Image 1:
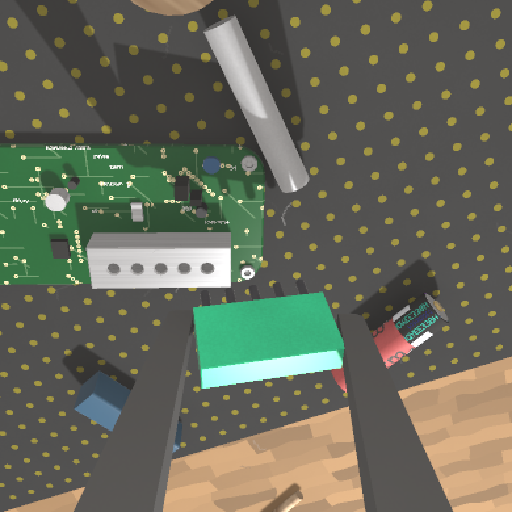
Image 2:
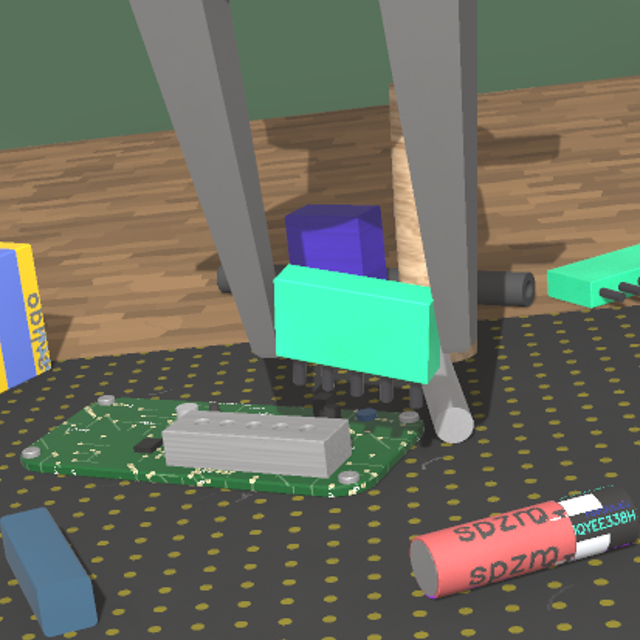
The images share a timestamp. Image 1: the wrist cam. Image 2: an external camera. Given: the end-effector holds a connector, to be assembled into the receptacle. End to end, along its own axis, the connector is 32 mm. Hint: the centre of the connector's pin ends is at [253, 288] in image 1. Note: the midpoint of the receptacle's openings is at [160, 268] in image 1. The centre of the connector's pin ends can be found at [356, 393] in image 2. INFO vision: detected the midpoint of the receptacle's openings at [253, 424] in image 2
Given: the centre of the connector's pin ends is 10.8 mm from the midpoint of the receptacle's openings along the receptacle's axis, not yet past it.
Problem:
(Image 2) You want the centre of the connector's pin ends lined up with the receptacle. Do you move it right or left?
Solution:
Left
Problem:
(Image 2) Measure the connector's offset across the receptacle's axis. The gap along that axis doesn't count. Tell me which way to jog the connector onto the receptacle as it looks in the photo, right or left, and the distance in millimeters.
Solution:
Left, 28.0 millimeters
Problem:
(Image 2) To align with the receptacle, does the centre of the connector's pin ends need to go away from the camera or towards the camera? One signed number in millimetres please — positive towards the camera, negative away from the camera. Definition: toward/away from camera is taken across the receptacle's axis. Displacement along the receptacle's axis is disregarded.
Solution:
-14.6
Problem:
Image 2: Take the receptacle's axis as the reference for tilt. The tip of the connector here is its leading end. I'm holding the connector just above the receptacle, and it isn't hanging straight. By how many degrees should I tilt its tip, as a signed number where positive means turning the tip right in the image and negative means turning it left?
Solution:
4.3°
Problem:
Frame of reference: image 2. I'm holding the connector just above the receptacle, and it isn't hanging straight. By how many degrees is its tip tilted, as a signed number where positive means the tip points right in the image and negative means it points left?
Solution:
-4.3°
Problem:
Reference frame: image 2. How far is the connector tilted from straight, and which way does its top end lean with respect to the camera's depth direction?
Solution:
11.4 degrees, top end toward the camera
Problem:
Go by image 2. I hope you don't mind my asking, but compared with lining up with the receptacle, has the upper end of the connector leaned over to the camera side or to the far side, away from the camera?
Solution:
Camera side
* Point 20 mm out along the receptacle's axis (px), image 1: [152, 305]
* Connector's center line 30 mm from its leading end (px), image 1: [273, 362]
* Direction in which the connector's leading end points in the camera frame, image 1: [-0.21, -0.56, 0.80]
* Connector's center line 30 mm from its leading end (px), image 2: [356, 290]
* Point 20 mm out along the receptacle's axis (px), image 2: [244, 355]
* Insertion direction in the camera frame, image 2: [0.15, 0.93, 0.33]
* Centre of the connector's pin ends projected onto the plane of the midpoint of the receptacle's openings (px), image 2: [360, 432]
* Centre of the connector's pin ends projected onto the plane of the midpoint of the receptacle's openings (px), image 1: [252, 269]
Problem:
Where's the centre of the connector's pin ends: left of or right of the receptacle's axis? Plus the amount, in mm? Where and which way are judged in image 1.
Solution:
Right, 31.5 mm
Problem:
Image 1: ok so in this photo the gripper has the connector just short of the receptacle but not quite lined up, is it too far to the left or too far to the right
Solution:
too far to the right
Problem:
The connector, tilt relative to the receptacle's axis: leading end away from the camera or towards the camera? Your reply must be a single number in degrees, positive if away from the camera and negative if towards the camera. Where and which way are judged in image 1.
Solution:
-7.5
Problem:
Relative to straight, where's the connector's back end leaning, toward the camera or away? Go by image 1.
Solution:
It's leaning away from the camera.
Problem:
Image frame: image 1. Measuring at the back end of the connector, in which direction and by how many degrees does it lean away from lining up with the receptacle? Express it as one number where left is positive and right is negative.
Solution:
-9.6°
